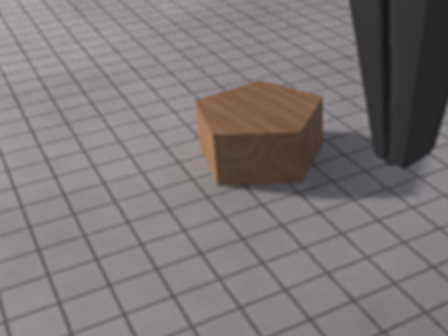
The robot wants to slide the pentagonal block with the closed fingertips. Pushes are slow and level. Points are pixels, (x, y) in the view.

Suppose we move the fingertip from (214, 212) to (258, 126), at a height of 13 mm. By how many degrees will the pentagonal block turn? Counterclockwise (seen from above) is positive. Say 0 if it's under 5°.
0

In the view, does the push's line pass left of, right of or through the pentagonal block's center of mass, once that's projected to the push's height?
Through it

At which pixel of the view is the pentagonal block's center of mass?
(259, 132)

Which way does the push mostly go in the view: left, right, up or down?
up
